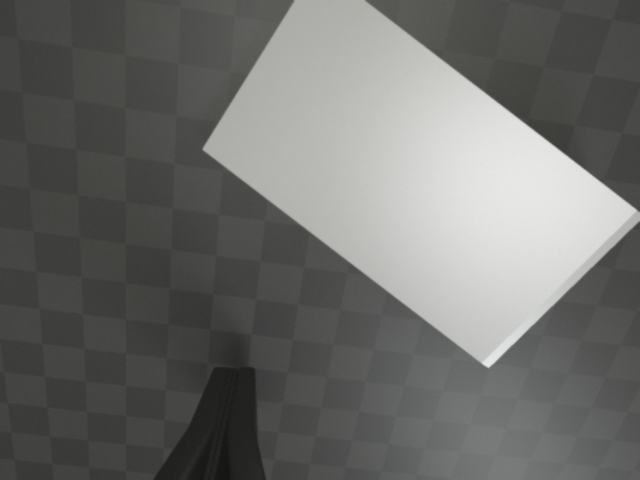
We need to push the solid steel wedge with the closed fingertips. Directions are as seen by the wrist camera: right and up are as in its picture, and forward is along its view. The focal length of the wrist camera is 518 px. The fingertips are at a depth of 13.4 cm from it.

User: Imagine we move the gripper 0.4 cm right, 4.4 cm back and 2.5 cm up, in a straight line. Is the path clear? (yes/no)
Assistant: yes

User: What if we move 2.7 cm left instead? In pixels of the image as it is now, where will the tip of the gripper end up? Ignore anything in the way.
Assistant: (131, 399)
